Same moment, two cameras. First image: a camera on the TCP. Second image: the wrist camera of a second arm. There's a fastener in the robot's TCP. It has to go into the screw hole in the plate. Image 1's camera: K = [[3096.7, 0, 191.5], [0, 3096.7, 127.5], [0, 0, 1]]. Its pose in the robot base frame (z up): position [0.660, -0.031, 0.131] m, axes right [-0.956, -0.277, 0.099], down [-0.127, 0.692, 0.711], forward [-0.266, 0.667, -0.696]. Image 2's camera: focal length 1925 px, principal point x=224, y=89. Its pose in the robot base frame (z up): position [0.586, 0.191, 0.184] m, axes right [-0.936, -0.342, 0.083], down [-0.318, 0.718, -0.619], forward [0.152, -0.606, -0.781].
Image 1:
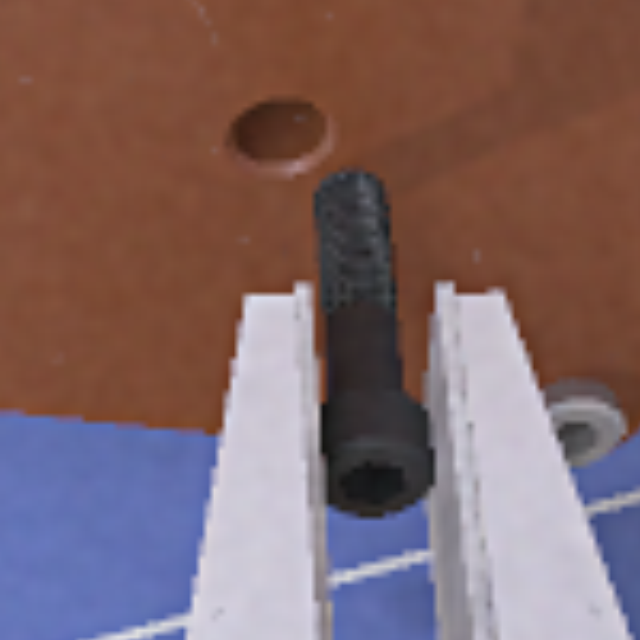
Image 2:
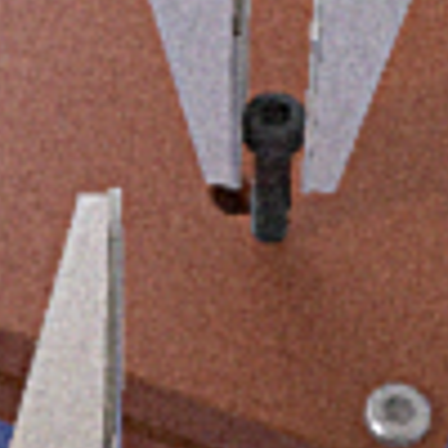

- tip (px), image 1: x=350, y=193
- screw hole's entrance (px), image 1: x=281, y=137
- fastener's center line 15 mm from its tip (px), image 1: x=367, y=411
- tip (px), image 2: x=269, y=229
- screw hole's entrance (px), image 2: x=236, y=193
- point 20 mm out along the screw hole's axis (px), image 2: x=254, y=75
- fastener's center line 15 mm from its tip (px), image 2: x=273, y=141
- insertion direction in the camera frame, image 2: [-0.08, 0.62, 0.78]
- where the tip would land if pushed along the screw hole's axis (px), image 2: x=269, y=231
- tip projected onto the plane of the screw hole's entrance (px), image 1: x=349, y=189

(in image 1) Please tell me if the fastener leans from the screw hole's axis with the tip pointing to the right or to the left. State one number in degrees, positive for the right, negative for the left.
4

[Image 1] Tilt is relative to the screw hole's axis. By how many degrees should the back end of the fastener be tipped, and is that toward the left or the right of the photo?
4°, toward the right.

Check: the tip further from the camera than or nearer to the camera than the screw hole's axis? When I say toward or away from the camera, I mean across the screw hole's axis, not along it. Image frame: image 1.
further

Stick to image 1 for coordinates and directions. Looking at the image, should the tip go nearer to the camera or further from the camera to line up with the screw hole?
nearer
